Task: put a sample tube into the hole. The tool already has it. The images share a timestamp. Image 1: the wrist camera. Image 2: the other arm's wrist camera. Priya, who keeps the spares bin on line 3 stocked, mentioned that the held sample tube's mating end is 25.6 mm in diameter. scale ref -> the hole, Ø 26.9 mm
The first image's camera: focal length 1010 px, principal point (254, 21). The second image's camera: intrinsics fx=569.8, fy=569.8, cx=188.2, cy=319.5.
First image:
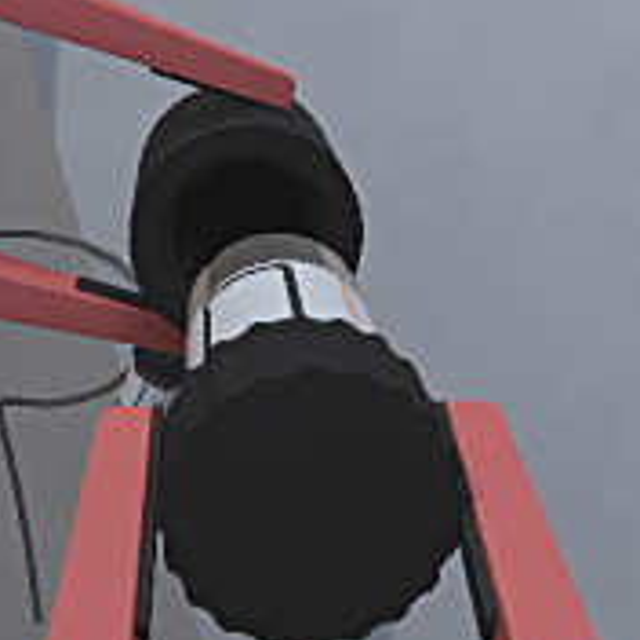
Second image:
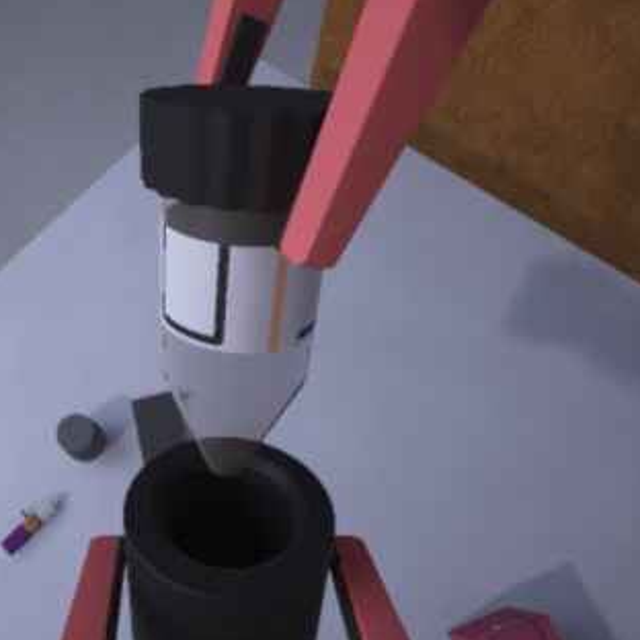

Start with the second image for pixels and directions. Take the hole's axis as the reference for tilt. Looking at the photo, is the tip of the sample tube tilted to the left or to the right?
To the left.

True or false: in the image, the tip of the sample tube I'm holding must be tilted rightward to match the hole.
True

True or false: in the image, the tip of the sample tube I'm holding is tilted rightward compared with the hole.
False

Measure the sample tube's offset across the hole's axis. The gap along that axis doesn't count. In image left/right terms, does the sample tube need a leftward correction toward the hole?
No

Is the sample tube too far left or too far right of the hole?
left

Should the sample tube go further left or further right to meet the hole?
right

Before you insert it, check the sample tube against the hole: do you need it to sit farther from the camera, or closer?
Closer
